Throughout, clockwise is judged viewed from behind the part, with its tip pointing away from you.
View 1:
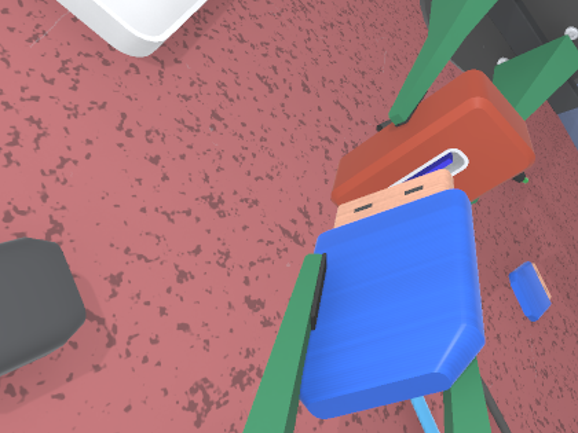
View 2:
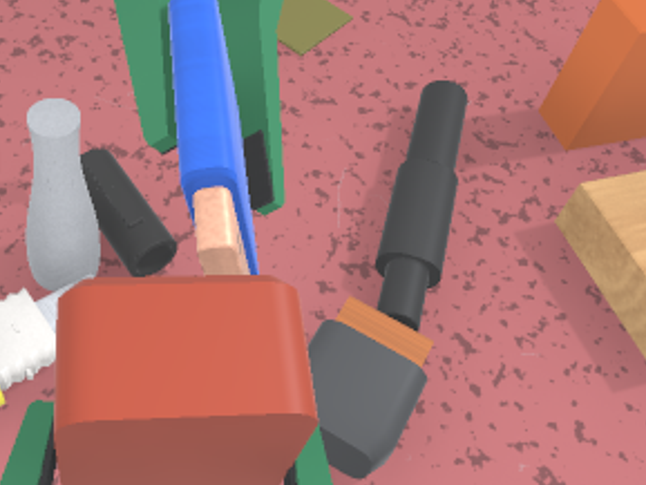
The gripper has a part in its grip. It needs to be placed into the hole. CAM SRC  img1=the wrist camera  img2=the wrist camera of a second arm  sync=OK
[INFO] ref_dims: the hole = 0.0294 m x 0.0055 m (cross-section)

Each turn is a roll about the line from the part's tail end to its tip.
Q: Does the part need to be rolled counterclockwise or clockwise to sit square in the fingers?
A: clockwise
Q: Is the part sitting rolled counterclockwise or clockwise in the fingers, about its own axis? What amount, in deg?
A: counterclockwise, 30°
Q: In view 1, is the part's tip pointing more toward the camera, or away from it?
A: away
